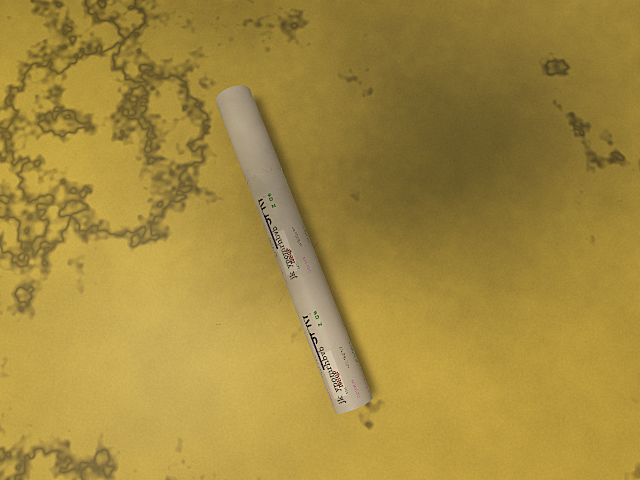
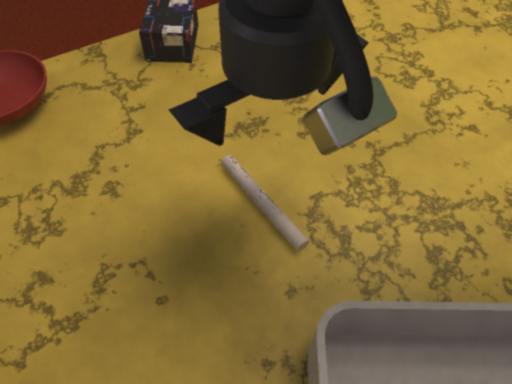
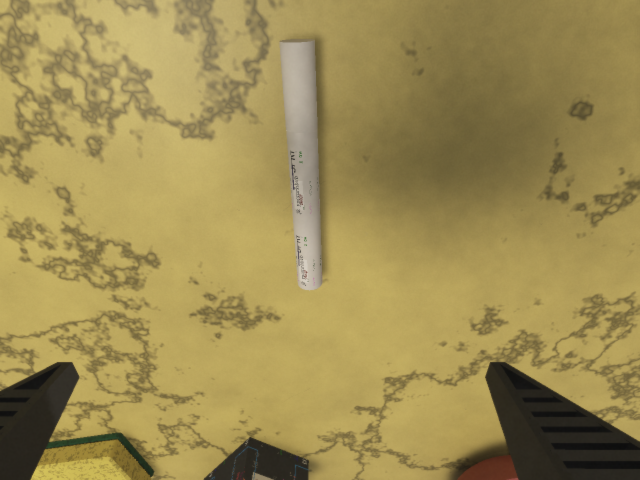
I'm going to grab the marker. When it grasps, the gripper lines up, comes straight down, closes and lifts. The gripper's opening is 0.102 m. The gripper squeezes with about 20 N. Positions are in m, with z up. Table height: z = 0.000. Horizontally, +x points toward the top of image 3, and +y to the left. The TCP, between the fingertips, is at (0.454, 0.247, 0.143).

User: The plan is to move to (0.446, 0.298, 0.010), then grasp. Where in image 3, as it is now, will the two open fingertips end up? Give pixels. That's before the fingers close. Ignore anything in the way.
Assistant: (115, 181) and (301, 180)

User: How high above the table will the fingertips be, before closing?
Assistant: 0.010 m

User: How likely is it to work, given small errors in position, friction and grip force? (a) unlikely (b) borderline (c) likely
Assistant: a
